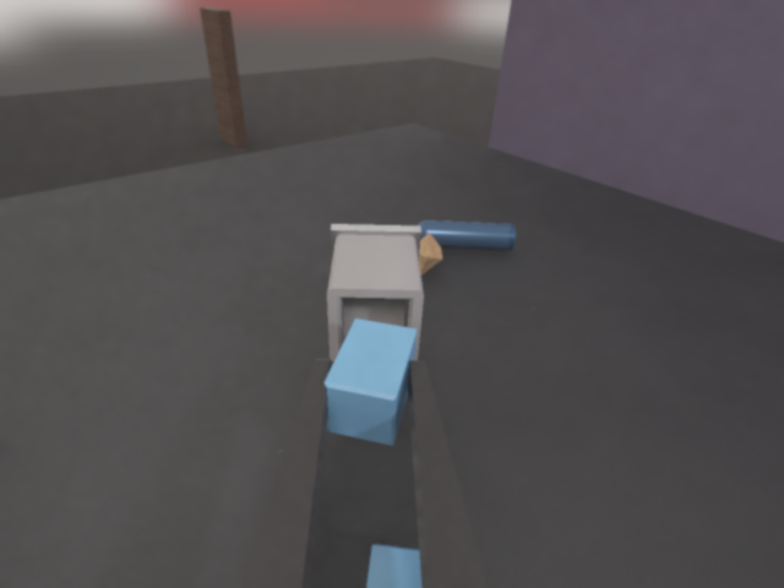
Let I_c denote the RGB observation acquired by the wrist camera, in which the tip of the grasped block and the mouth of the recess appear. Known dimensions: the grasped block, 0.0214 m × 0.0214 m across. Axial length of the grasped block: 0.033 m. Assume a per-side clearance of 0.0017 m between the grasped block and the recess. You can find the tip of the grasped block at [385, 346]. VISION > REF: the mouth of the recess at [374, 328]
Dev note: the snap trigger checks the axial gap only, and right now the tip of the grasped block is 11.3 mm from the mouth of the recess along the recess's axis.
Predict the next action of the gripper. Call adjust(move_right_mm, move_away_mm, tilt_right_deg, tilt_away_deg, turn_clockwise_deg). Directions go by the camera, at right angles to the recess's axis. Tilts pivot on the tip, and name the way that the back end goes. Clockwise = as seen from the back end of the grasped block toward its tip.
adjust(-3.9, 0.6, 14, 0, 0)
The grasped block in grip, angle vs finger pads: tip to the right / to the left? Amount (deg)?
right, 14 deg
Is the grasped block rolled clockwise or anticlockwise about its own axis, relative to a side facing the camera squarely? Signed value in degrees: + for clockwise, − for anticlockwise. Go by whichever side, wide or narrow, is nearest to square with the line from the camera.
-14
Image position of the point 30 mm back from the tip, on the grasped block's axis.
[362, 408]
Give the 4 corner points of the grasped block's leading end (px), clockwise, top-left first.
[358, 319], [414, 329], [411, 371], [358, 361]
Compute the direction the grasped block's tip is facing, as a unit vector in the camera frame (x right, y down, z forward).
[0.24, -0.55, 0.80]
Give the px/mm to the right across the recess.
2.7
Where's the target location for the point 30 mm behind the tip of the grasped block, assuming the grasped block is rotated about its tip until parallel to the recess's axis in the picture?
[386, 410]
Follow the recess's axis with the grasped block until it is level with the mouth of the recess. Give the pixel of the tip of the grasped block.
[385, 326]
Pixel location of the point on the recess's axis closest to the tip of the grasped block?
[374, 347]
